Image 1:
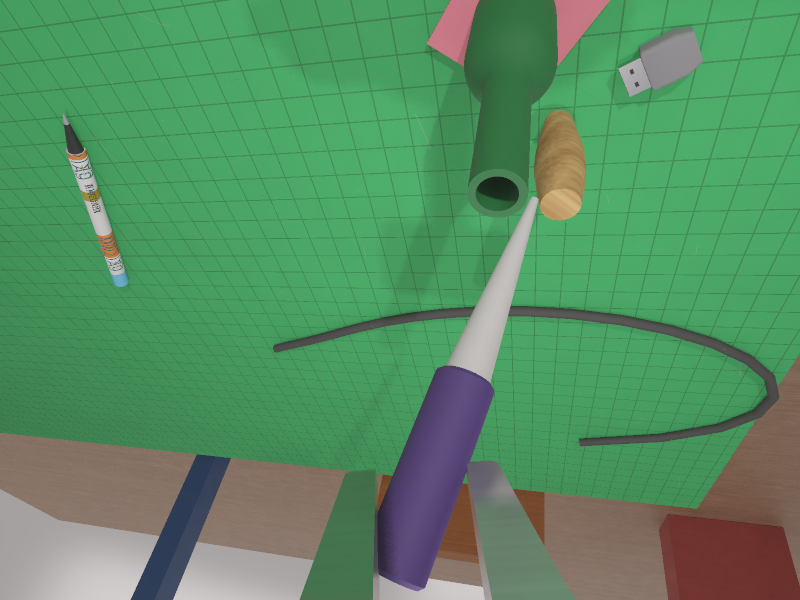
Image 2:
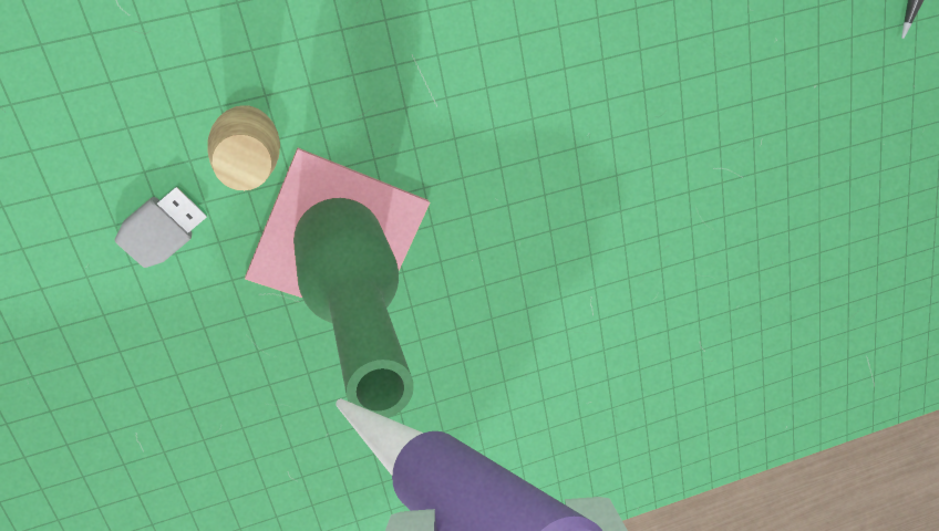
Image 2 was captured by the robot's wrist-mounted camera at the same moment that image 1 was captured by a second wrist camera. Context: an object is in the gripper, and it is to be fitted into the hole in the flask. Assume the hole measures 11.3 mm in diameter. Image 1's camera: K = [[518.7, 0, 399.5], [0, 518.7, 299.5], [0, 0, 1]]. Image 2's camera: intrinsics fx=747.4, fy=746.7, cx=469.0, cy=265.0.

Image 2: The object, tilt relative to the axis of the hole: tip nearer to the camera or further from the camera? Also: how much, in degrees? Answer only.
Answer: further, 14°

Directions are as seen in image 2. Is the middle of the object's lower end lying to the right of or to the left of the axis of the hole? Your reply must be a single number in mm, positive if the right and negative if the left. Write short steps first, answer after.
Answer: Tip at [340, 403], hole at [380, 390]
Gap along the axis ≈ 1.7 mm
Pushed straight in, it lands at [339, 399]
Its miss has a component of 41.7 px to the left
Scale that way ≈ 4.35 px/mm
Offset = 41.7 / 4.35 = 9.6 mm
So: -9.6

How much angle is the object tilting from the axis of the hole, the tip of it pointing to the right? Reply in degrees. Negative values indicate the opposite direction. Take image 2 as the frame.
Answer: -15

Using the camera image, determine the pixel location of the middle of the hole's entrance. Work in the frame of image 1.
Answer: [497, 194]

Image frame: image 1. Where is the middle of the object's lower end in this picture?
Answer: [534, 199]

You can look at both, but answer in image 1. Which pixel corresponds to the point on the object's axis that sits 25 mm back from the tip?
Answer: [503, 279]

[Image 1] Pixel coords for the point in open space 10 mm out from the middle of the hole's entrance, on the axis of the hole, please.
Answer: [494, 219]

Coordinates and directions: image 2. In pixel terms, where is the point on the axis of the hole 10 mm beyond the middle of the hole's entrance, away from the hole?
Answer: [386, 412]

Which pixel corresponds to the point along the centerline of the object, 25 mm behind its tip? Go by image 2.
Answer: [376, 430]

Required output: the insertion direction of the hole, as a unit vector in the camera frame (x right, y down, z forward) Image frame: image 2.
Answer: [-0.25, -0.35, 0.90]

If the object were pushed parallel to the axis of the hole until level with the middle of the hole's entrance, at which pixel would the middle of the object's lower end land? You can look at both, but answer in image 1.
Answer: [534, 195]
